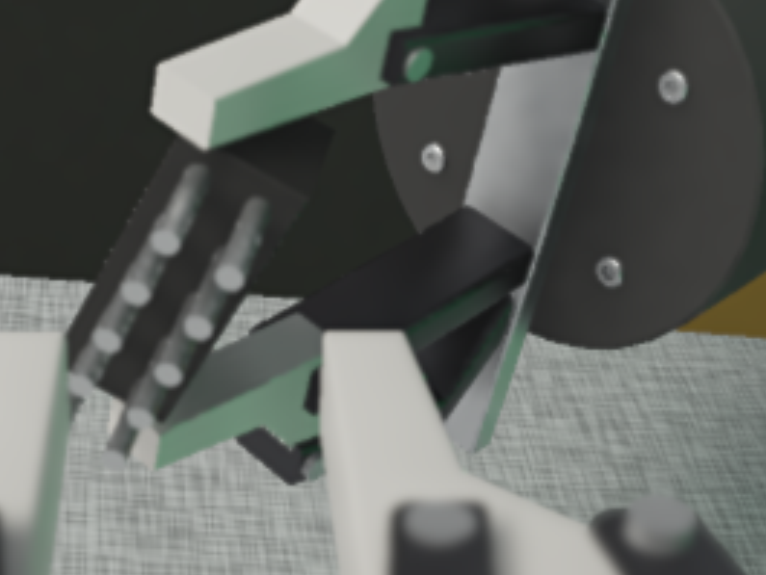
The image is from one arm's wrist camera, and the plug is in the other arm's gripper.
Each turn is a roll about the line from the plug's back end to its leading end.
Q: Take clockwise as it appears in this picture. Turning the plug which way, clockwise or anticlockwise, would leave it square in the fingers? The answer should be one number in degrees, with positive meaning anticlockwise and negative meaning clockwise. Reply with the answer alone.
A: 18
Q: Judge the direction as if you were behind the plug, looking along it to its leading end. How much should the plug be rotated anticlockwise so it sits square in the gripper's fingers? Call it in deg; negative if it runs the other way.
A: -18
